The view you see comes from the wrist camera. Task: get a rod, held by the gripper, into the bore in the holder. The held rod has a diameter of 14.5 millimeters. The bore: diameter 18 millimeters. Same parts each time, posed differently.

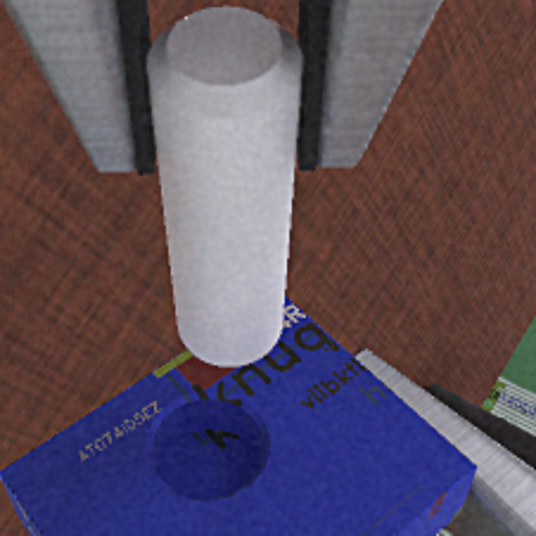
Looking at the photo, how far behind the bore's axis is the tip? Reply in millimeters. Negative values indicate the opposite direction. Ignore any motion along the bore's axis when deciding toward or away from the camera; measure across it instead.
3.1

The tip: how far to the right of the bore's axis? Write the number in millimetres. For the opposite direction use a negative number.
4.4

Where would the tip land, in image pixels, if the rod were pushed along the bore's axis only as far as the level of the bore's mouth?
(234, 425)

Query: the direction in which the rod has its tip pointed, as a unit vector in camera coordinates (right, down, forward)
[0.02, 0.55, 0.84]

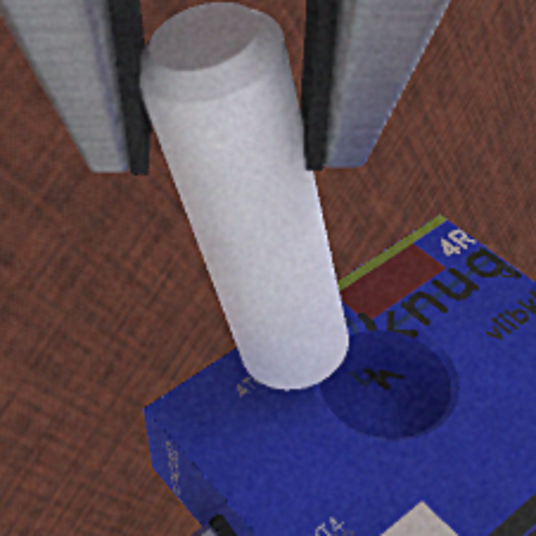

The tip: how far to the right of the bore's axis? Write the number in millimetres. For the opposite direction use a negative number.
-12.3

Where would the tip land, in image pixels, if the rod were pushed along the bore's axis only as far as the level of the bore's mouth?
(295, 367)

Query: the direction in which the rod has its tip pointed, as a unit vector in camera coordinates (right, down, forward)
[0.23, 0.63, 0.74]

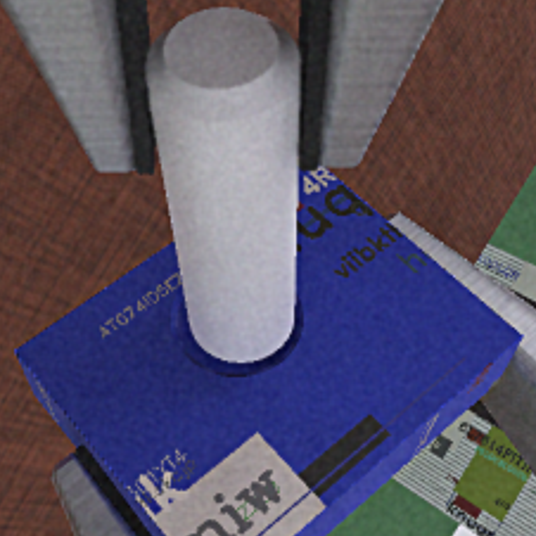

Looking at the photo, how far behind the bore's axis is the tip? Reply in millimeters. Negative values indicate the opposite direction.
-4.7

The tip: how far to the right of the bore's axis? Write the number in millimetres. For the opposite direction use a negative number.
0.8

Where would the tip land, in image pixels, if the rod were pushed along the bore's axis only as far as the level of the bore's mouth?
(242, 344)

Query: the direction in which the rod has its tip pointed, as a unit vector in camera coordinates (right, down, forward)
[0.06, 0.53, 0.85]

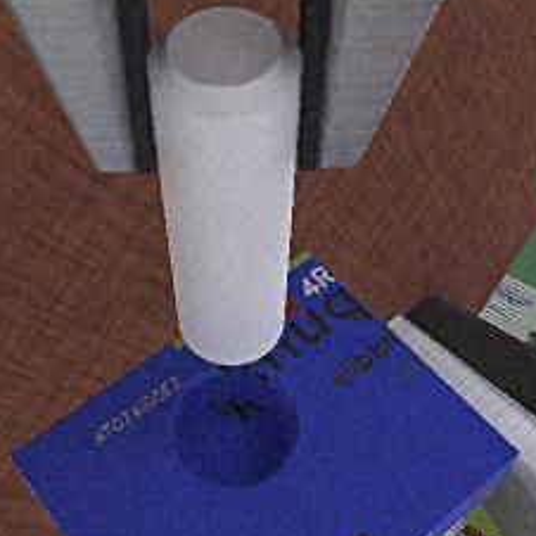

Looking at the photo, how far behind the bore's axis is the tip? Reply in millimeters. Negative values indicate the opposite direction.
8.1

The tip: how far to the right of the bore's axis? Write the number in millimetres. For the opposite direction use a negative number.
0.1

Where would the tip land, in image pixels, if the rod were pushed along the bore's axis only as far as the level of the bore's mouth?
(232, 375)

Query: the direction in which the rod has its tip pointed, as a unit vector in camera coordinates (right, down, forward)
[0.02, 0.54, 0.84]

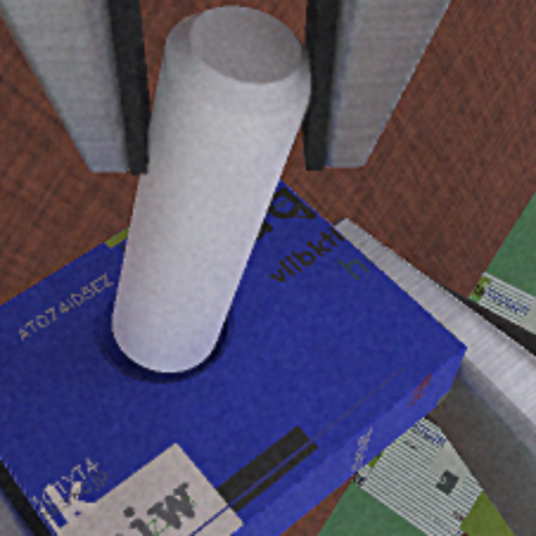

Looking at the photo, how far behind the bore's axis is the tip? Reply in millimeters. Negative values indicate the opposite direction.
-2.7

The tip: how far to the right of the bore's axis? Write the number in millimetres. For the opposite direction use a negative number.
-0.4

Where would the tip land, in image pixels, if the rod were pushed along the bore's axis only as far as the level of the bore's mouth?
(163, 337)

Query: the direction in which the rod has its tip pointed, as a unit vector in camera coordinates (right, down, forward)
[-0.20, 0.57, 0.80]

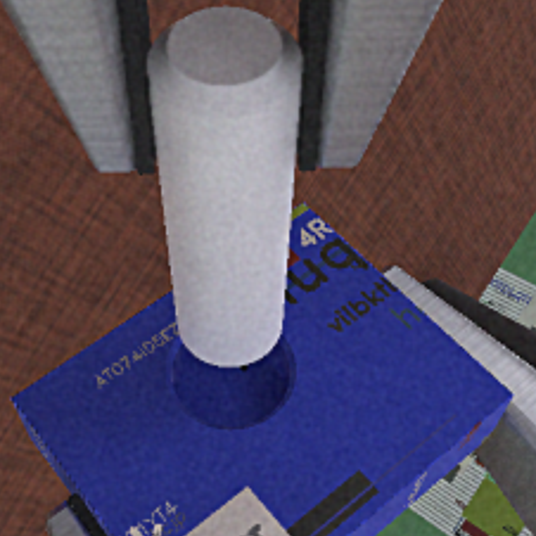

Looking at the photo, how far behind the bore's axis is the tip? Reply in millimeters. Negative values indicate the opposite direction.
0.0

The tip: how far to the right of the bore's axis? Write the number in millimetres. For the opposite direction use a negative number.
0.0

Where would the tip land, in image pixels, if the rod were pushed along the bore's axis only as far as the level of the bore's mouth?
(230, 368)

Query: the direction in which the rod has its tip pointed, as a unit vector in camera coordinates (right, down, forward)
[0.02, 0.55, 0.84]

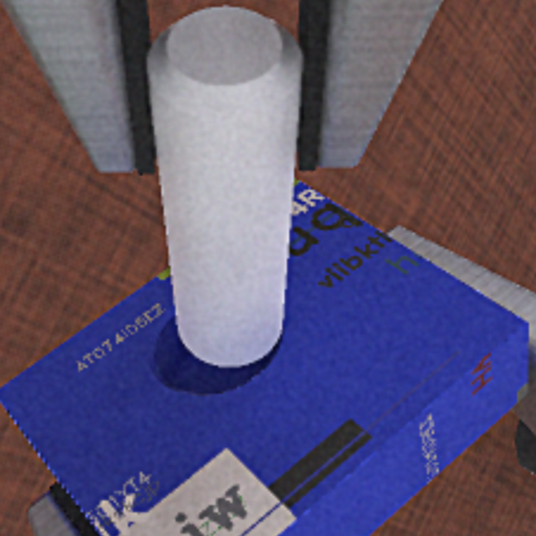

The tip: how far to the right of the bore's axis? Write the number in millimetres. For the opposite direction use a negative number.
2.6

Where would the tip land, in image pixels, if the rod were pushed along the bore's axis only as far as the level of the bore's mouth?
(232, 334)

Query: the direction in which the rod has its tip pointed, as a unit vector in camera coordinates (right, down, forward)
[0.02, 0.55, 0.84]

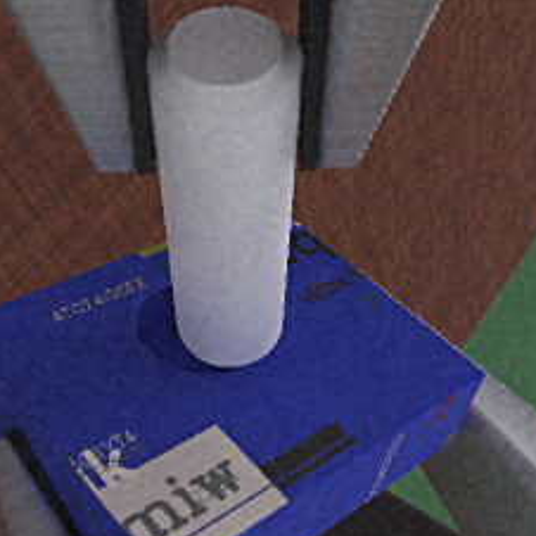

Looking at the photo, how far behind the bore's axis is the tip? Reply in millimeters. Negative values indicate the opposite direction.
-1.7

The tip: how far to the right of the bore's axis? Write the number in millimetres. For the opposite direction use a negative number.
4.5

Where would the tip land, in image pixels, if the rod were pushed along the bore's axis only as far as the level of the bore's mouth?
(227, 336)

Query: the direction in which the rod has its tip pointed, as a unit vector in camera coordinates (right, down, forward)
[0.02, 0.55, 0.84]
